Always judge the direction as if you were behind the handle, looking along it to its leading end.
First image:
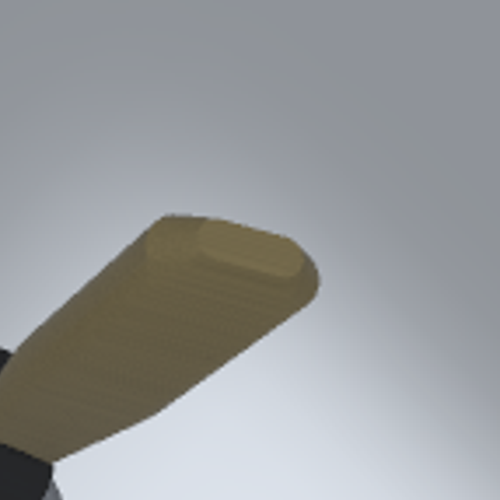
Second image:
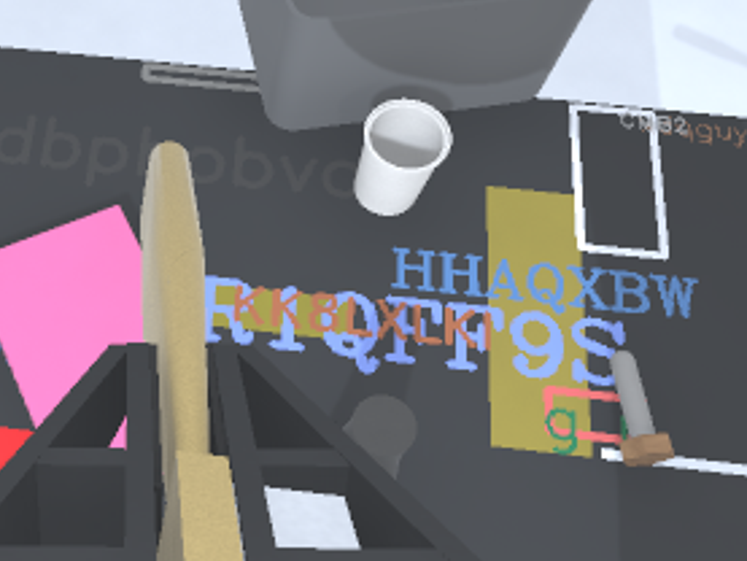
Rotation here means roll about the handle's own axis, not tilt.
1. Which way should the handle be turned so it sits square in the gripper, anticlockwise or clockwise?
anticlockwise
